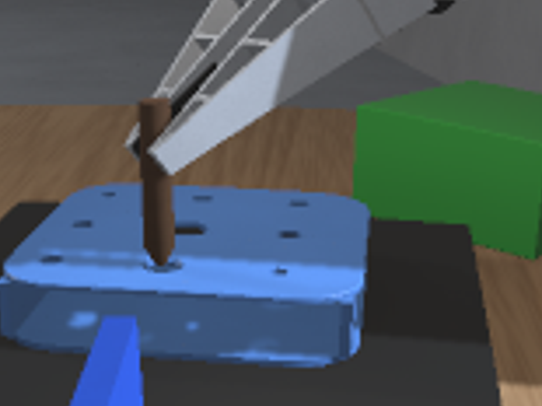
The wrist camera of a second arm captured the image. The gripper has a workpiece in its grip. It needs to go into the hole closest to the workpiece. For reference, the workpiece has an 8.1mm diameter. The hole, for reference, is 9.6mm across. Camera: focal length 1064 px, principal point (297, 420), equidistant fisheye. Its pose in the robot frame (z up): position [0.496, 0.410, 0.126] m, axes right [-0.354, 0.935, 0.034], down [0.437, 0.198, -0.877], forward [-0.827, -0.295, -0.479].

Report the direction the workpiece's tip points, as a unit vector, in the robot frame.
[0.04, 0.05, -1.00]
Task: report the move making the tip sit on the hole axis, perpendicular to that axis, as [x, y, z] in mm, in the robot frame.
[-0.3, 0.5, 0.0]
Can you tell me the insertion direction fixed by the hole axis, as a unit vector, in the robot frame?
[0.00, 0.00, -1.00]
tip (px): (160, 264)
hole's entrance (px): (162, 265)
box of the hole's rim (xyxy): [144, 258, 180, 271]
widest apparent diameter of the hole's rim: 36 px
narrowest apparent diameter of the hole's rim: 13 px
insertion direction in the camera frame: [-0.03, 0.88, 0.48]
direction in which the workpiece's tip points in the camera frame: [0.00, 0.90, 0.43]
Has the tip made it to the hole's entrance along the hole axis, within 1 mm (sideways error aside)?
yes
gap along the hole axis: 0.2 mm
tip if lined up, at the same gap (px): (162, 264)
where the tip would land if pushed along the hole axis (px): (160, 265)
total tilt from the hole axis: 4°
